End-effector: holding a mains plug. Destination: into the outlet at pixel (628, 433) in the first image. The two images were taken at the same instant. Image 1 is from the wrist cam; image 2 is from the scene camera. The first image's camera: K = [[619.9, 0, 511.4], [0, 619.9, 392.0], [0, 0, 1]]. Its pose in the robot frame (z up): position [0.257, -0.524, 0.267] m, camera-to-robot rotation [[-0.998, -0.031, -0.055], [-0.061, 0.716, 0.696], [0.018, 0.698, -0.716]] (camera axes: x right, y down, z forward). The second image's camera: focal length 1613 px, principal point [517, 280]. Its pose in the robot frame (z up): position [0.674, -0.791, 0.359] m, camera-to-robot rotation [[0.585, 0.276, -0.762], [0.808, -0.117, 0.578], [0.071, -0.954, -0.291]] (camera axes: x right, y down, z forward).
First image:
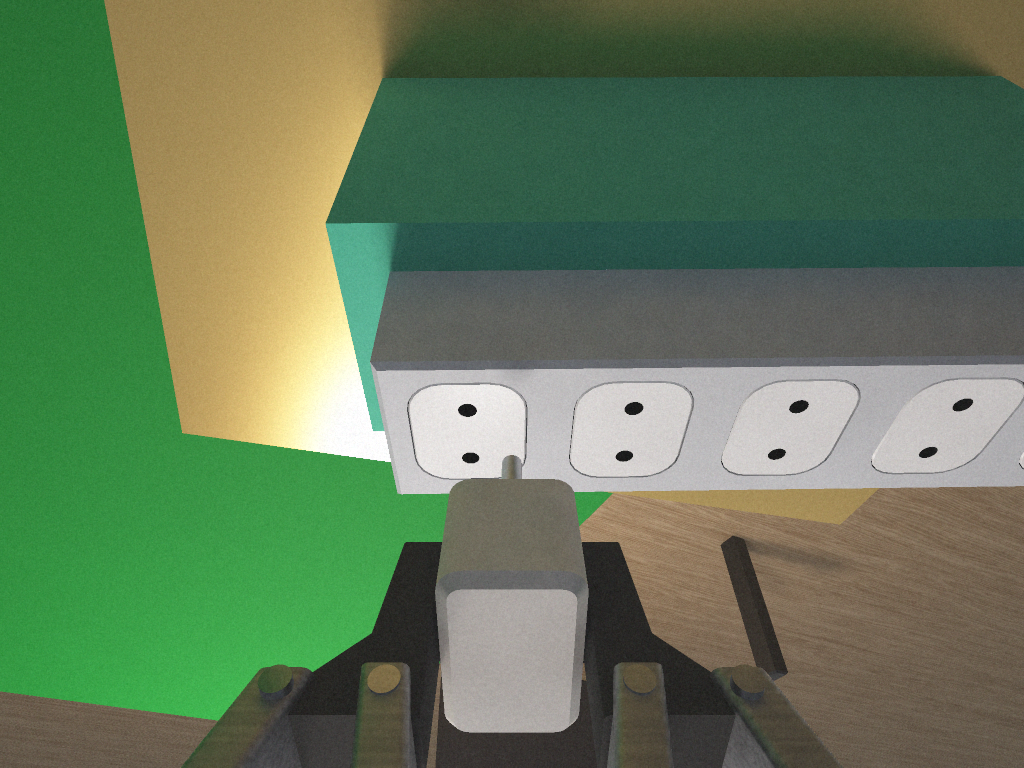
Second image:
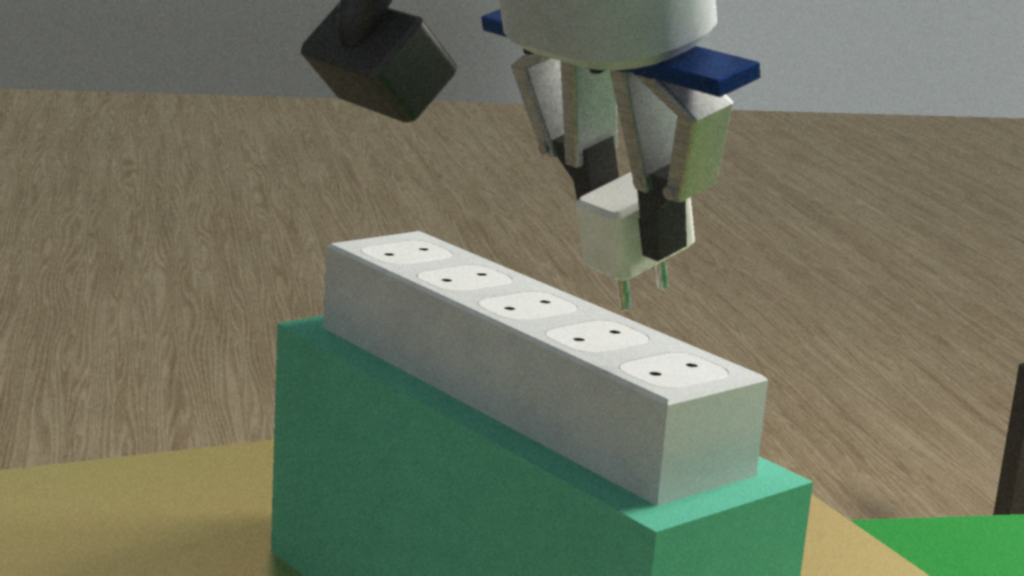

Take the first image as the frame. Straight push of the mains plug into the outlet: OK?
No. Swing the mains plug's rear end 16° to the far side, pivoting on its tip. Shift the mains plug 30.4 mm right and 12.5 mm to the far side. Then push it straight in.
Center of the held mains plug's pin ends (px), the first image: [511, 496]
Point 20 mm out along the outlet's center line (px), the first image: [641, 494]
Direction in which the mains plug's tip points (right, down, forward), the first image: [0.00, -0.47, 0.88]
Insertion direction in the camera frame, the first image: [-0.02, -0.70, 0.72]
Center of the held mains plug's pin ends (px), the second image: [644, 298]
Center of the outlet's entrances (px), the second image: [597, 335]
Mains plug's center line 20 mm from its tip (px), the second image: [639, 250]
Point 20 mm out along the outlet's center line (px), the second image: [601, 287]
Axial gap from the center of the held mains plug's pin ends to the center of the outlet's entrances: 26.0 mm
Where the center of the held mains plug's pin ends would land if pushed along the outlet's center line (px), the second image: [638, 364]
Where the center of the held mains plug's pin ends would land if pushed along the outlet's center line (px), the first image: [510, 414]
